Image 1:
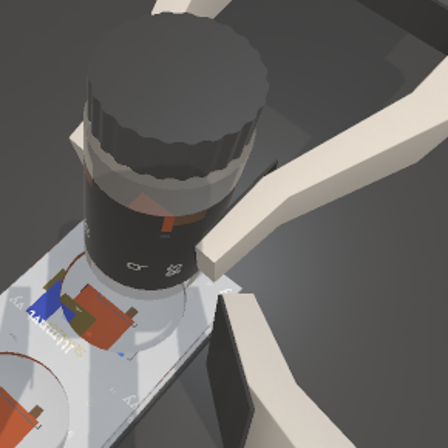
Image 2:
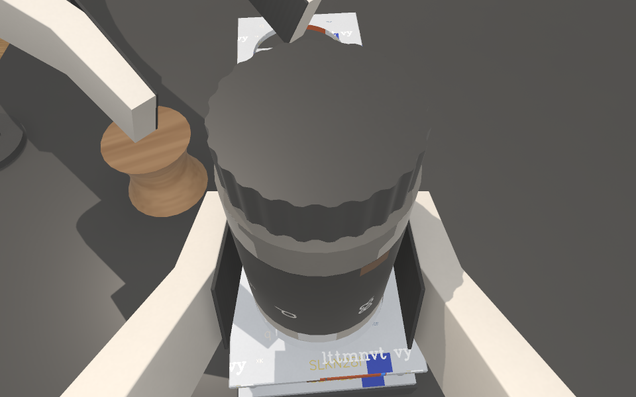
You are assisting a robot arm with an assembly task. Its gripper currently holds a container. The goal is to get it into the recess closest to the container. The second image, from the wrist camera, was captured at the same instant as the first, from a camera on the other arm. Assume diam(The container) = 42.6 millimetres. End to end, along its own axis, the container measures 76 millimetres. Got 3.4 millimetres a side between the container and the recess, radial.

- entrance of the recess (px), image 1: (123, 293)
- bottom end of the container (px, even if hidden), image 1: (144, 247)
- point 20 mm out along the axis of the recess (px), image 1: (126, 269)
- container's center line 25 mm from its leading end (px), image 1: (152, 206)
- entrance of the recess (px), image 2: (318, 284)
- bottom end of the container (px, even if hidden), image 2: (318, 277)
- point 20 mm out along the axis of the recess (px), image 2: (319, 262)
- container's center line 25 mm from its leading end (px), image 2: (318, 241)
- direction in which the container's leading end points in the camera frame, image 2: [0.00, 0.54, 0.84]
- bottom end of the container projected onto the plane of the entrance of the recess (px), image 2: (318, 304)
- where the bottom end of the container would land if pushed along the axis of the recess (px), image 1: (138, 281)

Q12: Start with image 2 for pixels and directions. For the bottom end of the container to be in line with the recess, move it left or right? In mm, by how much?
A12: 0 mm

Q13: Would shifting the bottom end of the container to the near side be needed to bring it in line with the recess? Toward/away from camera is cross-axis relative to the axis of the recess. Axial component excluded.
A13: no

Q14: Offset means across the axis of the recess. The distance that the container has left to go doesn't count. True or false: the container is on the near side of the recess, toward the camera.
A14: True

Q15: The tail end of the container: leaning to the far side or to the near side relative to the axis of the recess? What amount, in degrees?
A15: 0 degrees

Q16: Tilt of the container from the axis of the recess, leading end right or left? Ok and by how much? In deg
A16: 0 degrees
